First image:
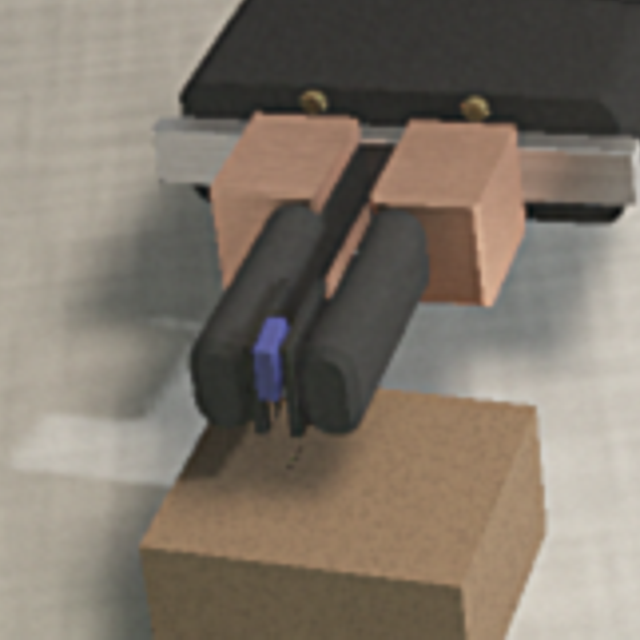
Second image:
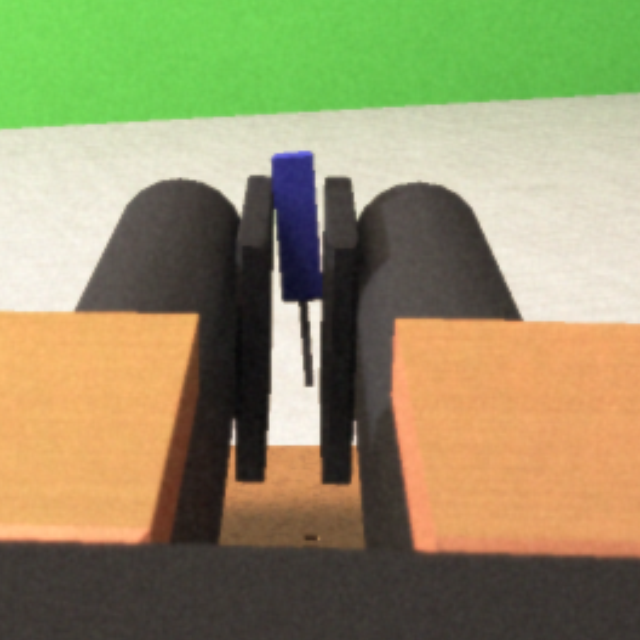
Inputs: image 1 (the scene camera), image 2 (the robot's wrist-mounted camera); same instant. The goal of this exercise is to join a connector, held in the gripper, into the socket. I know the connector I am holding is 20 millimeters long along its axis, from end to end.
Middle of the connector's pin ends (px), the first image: [278, 413]
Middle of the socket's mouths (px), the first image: [293, 457]
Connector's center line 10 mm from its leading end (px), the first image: [274, 373]
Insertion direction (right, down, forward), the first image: [0.05, 0.90, 0.44]
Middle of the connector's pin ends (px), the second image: [309, 381]
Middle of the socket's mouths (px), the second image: [311, 548]
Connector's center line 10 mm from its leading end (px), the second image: [300, 267]
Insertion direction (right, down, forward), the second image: [0.03, 0.96, 0.27]
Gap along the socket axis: 13.9 mm
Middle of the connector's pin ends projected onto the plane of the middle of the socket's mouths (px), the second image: [310, 529]
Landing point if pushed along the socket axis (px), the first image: [286, 473]
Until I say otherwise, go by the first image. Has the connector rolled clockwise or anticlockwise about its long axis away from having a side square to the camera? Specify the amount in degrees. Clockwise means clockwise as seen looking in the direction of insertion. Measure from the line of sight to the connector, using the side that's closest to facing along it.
Can't tell exactly from this view: somewhere between 61° clockwise and 16° clockwise. I'd look again from closer, or from another side.
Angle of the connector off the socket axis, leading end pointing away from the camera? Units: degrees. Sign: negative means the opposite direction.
8
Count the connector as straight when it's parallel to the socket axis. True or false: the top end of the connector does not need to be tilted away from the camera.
False
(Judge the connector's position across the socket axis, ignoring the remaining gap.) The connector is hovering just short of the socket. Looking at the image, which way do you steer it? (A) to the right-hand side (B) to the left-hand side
A
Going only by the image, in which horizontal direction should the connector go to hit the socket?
Rightward
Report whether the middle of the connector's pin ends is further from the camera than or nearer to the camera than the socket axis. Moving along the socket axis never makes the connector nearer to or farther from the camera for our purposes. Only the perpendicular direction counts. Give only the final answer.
Nearer
